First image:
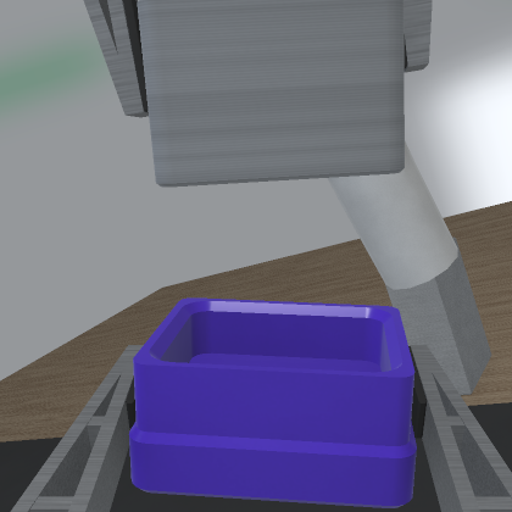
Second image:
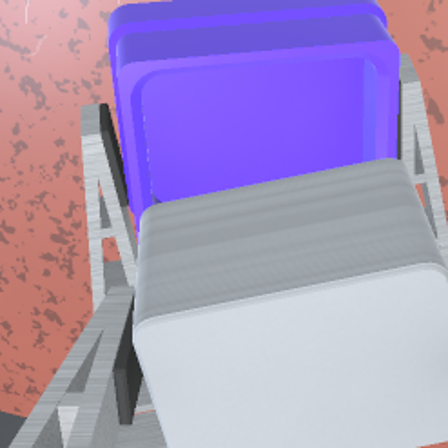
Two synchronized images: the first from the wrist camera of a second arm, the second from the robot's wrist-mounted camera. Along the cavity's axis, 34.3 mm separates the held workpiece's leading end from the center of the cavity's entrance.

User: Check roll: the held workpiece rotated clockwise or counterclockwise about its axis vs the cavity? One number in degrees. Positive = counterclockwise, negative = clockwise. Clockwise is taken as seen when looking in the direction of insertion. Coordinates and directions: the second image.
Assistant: 9
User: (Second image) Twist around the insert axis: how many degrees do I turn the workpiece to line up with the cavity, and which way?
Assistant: 9°, clockwise
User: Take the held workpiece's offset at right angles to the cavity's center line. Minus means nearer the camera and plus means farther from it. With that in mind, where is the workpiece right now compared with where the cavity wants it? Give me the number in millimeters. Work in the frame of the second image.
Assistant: +2 mm
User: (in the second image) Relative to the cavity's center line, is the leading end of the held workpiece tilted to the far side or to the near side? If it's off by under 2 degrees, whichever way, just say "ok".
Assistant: ok
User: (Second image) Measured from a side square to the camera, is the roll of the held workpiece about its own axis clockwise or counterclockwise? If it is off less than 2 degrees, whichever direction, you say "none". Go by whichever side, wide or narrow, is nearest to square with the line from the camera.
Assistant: counterclockwise
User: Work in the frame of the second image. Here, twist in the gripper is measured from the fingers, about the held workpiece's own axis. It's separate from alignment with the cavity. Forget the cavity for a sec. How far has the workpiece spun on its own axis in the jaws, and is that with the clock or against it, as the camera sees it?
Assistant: 9 degrees against the clock
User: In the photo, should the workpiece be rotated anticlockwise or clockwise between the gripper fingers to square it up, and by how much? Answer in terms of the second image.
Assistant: It should be rotated 9° clockwise between the fingers.
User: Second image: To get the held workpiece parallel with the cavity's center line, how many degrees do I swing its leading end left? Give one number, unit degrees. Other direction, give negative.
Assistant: 4
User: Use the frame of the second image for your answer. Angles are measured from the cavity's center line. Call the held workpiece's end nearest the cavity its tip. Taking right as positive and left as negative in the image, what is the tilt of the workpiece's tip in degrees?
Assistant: 4°
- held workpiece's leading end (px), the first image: (277, 172)
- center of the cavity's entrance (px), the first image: (280, 331)
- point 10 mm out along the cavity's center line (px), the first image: (281, 287)
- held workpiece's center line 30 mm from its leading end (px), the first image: (268, 8)
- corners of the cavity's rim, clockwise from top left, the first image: (194, 302), (383, 310), (393, 369), (154, 357)
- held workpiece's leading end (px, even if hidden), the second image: (288, 263)
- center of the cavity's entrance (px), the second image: (265, 152)
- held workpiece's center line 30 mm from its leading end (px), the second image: (308, 383)
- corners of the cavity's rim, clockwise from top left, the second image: (139, 81), (380, 59), (376, 215), (156, 239)
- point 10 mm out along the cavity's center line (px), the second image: (272, 177)
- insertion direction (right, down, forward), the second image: [-0.18, -0.51, 0.84]
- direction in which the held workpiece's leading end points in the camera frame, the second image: [-0.11, -0.51, 0.86]
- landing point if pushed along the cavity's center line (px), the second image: (260, 164)
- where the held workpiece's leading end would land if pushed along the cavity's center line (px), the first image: (275, 335)
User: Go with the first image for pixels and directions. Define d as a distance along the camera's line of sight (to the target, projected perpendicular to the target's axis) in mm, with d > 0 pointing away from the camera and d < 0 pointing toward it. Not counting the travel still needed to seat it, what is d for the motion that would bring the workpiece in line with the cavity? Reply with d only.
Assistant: 2
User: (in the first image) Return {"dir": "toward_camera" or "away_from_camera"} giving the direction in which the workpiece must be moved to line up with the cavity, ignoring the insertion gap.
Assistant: {"dir": "away_from_camera"}
